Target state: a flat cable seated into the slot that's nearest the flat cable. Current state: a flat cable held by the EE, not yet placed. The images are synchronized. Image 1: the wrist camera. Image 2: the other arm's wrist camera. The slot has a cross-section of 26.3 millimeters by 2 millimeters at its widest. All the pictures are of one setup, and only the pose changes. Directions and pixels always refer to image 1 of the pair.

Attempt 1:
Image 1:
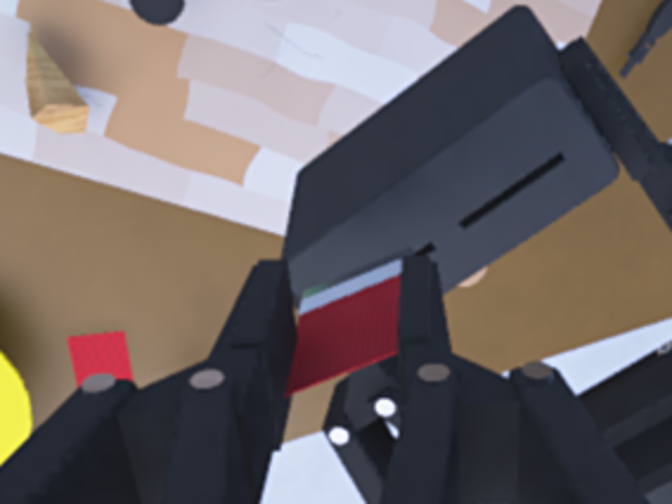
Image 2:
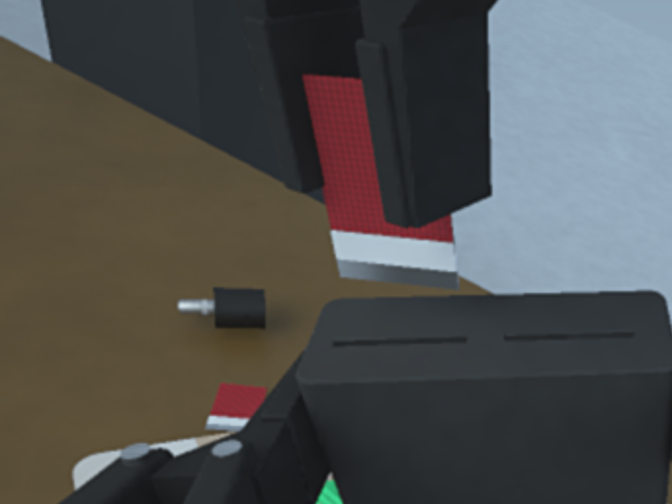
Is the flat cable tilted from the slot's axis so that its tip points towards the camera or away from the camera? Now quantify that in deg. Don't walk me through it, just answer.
away, 5°
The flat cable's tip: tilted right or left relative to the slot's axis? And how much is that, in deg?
right, 2°
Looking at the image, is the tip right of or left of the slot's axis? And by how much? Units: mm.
left, 6 mm
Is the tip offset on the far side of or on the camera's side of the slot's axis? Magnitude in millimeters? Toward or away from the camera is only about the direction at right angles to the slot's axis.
camera's side, 7 mm
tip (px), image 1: [357, 270]
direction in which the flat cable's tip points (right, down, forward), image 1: [-0.07, -0.54, 0.84]

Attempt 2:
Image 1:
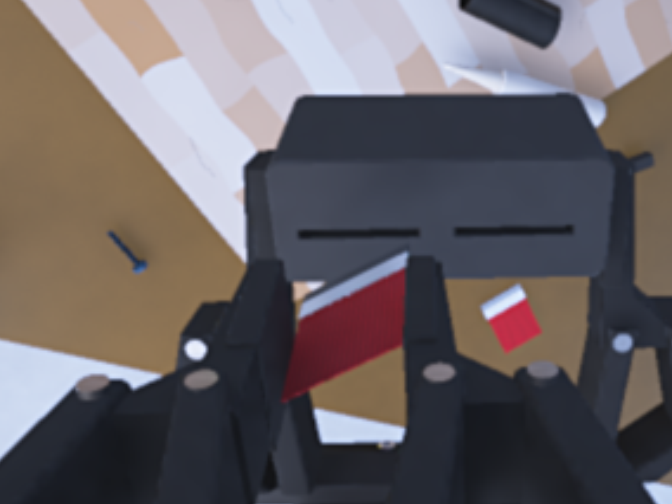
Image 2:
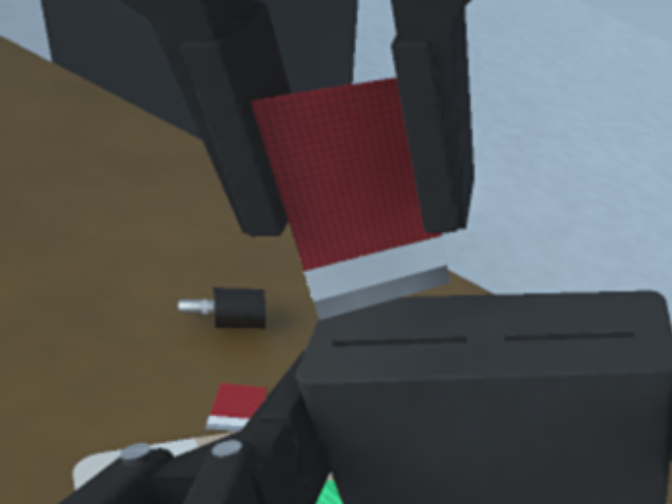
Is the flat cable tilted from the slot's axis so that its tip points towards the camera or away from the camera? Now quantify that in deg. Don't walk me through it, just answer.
0°
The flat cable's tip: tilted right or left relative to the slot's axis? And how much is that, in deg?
0°
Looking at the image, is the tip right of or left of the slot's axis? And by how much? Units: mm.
0 mm
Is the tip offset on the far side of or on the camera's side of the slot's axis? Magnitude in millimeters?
far side, 3 mm
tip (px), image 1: [356, 270]
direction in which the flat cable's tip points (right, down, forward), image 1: [-0.07, -0.54, 0.84]

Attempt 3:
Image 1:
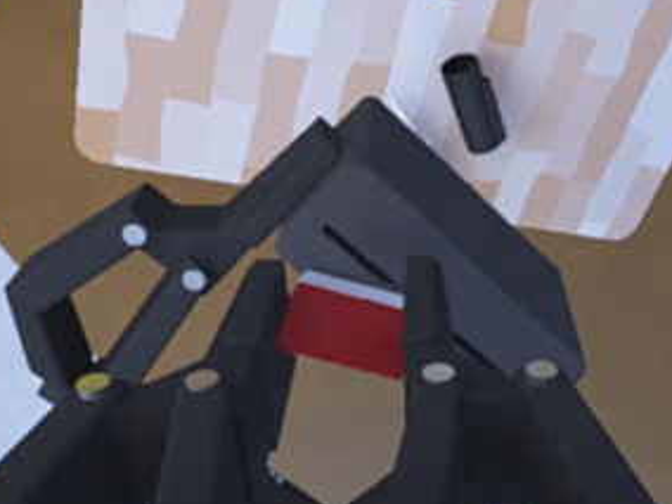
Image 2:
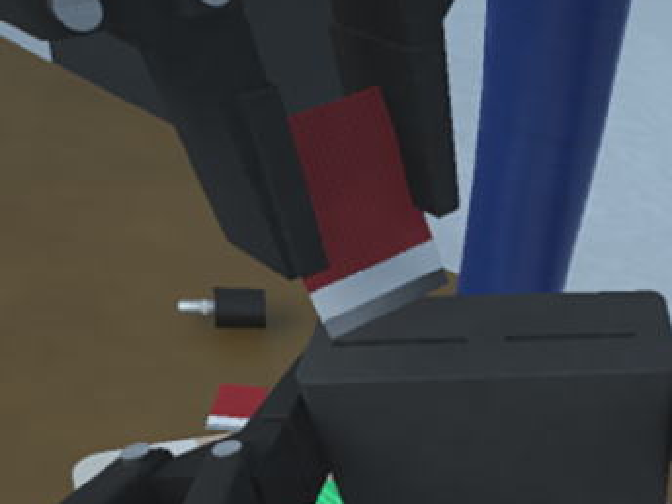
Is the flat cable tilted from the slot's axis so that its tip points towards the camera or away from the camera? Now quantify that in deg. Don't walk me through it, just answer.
away, 6°
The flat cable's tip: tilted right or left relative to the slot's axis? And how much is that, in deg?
right, 7°
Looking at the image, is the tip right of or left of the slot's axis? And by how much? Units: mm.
0 mm
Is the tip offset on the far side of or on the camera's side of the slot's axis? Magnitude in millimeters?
camera's side, 1 mm
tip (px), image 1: [368, 280]
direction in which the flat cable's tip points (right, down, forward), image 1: [0.04, -0.43, 0.90]
